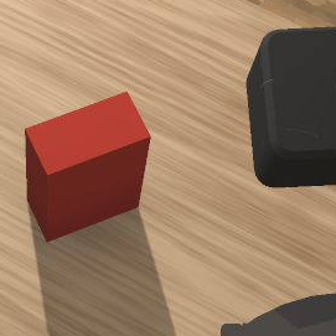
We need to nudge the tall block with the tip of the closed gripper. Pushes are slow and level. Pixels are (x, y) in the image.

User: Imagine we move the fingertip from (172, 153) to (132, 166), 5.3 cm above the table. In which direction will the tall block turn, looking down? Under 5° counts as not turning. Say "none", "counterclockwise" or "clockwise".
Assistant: clockwise
